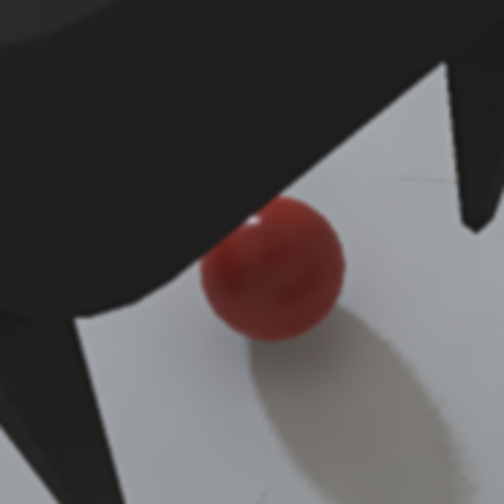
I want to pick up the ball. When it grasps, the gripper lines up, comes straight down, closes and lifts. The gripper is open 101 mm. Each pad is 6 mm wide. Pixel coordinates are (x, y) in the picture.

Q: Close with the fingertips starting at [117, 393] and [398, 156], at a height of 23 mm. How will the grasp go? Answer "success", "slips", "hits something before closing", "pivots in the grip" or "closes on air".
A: success
